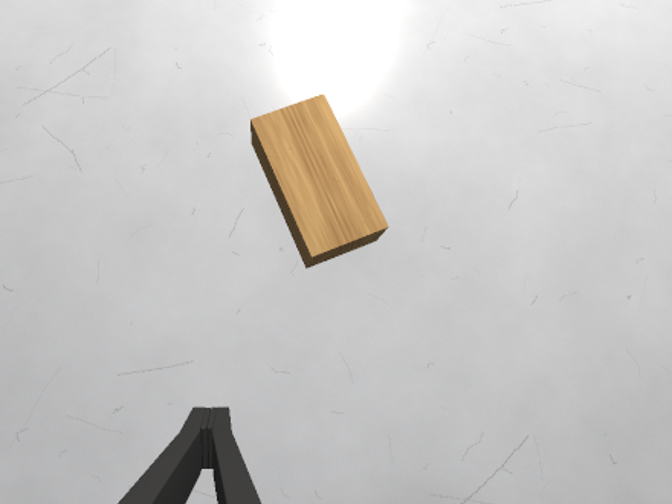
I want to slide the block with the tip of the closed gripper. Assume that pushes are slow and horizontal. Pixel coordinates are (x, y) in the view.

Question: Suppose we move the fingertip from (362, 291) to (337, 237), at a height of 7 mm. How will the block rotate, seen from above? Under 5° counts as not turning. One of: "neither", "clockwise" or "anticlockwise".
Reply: neither
